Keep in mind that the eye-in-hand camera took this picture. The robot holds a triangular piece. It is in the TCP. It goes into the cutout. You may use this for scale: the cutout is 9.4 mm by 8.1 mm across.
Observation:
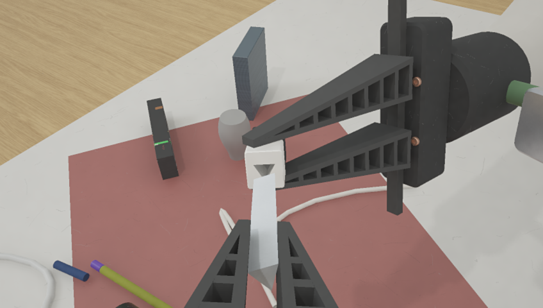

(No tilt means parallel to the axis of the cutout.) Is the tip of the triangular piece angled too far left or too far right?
Too far left
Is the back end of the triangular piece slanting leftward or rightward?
It slants rightward.
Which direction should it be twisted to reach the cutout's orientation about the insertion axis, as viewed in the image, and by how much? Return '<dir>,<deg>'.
clockwise,14
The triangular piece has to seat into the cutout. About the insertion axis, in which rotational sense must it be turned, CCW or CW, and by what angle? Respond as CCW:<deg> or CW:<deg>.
CW:14
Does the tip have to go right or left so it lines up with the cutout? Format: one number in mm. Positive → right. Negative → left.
-1.5
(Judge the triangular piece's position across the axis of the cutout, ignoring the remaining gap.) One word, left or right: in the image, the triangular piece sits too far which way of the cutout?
right
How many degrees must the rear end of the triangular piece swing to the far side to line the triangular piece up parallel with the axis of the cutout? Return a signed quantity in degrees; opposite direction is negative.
1
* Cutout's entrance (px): (264, 170)
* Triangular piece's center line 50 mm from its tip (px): (265, 250)
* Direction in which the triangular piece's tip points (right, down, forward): [-0.01, -0.34, 0.94]
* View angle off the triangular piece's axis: 24°
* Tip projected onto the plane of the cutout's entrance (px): (268, 170)
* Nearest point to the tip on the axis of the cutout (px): (262, 181)
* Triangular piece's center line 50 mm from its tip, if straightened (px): (254, 252)
